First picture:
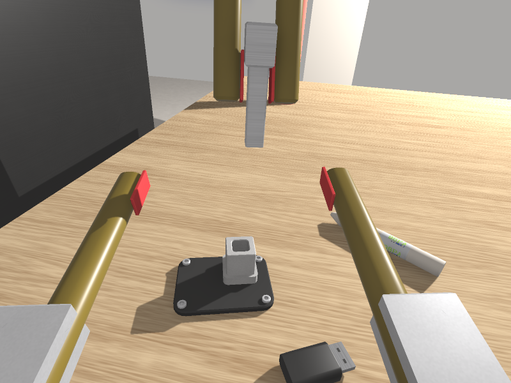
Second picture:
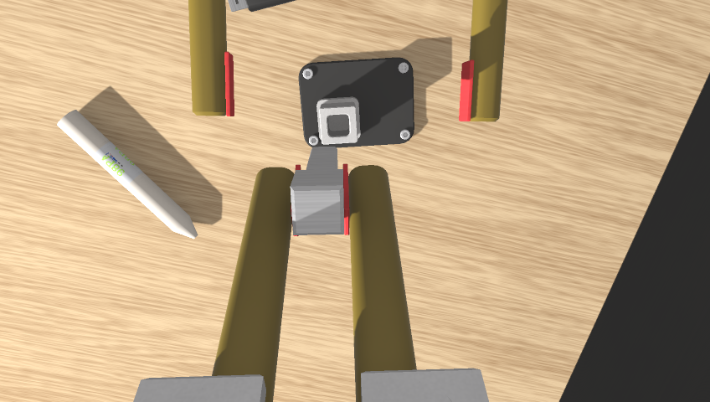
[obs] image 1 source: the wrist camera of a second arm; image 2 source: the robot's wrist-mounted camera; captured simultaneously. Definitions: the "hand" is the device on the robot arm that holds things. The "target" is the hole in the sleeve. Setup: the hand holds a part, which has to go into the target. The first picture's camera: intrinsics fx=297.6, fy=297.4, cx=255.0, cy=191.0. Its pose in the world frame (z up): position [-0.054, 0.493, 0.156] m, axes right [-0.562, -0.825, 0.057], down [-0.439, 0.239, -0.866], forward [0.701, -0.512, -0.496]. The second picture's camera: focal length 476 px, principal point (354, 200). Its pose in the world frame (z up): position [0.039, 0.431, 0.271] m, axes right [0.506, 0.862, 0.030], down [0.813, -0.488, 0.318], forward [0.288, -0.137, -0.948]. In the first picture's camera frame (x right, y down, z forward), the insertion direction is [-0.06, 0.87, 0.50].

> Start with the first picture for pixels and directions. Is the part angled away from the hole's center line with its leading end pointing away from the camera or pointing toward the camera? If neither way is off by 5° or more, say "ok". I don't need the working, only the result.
ok

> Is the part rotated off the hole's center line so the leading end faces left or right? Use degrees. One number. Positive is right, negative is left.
0

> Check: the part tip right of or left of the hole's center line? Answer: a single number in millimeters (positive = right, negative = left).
5.0

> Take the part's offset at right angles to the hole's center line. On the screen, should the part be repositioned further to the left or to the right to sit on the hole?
It should be repositioned further to the left.

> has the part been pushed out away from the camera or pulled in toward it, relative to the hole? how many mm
pushed out away from the camera, 1.2 mm
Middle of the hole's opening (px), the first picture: (240, 245)
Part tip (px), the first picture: (253, 144)
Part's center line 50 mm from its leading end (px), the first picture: (259, 41)
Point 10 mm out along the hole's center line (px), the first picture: (240, 233)
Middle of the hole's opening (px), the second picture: (338, 125)
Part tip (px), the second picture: (324, 159)
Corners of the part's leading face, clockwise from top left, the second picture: (311, 146), (337, 146), (337, 171), (312, 172)
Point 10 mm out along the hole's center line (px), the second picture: (338, 129)
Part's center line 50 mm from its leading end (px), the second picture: (318, 202)
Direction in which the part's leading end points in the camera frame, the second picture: [-0.03, -0.32, 0.95]
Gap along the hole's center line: 70.0 mm
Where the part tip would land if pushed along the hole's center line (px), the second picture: (328, 127)
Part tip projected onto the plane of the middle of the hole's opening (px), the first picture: (248, 244)

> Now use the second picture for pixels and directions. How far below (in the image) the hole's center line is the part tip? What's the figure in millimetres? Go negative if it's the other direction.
0.8

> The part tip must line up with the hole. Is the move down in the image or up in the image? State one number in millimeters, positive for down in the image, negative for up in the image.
-0.8
